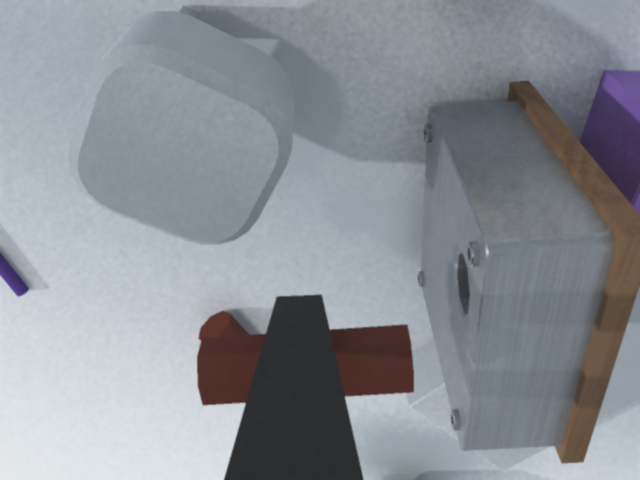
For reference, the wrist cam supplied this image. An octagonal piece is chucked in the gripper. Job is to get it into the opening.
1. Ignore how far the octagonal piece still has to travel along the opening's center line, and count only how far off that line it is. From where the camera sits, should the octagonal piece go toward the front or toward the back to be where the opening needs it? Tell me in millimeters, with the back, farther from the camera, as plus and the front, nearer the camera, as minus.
+12.9 mm
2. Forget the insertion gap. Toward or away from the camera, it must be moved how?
Away from the camera
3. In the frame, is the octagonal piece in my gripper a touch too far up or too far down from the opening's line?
down
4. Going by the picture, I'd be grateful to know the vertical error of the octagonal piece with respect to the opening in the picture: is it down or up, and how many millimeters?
Down, 13.6 mm
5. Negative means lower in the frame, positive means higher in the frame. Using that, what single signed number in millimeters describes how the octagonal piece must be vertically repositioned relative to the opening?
+13.6 mm
